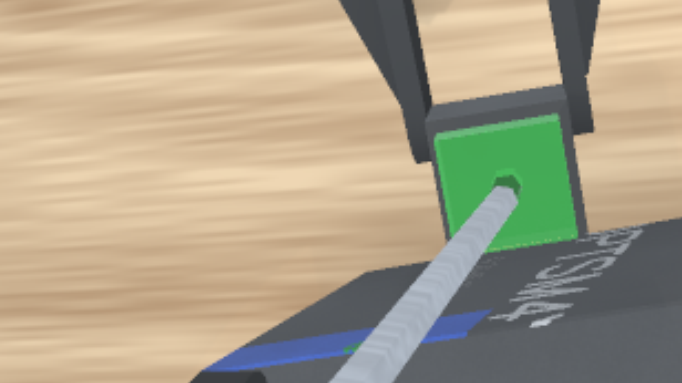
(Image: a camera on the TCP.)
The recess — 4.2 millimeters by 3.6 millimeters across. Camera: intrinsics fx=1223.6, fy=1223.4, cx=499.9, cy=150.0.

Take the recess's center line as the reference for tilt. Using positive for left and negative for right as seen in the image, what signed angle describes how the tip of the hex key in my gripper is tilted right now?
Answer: -8°

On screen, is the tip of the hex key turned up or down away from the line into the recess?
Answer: down

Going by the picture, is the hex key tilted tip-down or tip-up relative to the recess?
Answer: tip-down

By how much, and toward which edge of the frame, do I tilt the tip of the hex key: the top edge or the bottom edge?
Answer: 2° toward the top edge

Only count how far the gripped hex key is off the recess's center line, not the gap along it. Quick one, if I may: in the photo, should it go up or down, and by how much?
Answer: Down, 1.3 mm

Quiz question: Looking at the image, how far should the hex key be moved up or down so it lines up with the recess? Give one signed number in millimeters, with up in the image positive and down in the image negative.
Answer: -1.3 mm

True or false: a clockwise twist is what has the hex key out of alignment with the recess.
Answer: True

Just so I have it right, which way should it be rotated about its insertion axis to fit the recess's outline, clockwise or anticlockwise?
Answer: Anticlockwise
